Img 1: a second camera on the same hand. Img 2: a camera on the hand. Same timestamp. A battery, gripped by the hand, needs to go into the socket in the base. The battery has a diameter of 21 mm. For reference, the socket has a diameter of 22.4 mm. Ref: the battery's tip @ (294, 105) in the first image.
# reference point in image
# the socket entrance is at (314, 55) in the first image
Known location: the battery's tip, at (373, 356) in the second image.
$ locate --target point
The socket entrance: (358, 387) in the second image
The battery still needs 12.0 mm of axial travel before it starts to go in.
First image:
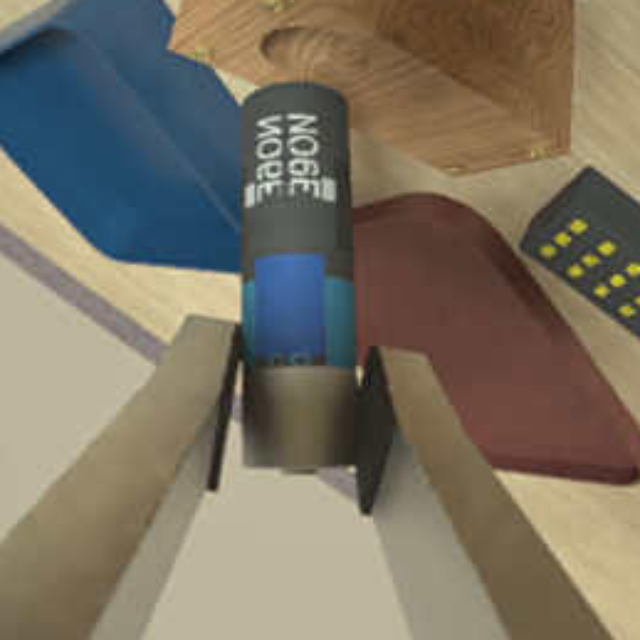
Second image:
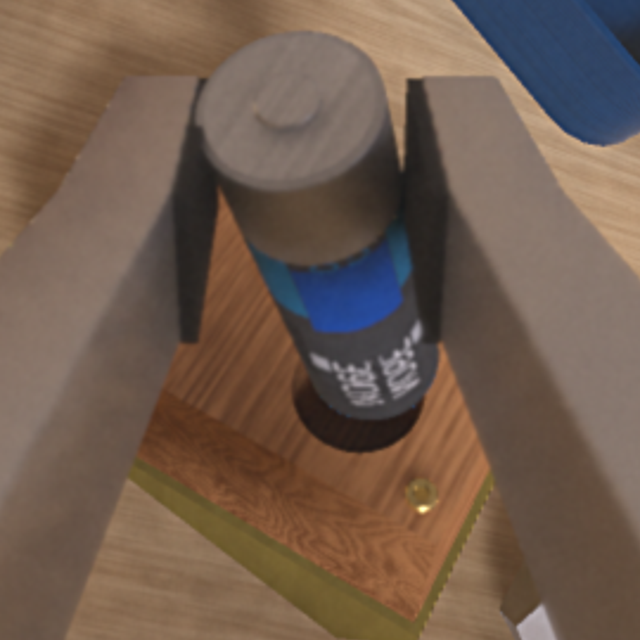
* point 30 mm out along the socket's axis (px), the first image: (289, 190)
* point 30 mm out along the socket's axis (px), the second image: (365, 302)
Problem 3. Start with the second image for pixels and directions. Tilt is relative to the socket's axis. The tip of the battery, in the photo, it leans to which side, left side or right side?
right
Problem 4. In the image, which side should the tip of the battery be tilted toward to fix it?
Left
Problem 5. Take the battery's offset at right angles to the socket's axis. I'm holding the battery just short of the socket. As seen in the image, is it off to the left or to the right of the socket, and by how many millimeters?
To the right, 1.9 mm
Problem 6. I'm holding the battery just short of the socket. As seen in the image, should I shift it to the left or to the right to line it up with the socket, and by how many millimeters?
To the left, 1.9 mm
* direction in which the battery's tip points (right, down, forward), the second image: [0.18, 0.55, 0.81]
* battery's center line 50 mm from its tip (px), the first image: (298, 357)
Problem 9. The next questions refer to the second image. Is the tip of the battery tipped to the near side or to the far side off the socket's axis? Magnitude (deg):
far side, 4°
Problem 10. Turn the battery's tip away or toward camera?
toward
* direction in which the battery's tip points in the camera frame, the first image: [-0.02, -0.99, 0.12]
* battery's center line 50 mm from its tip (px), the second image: (320, 198)
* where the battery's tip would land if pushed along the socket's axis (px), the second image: (370, 387)
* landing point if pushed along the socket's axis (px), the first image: (304, 53)
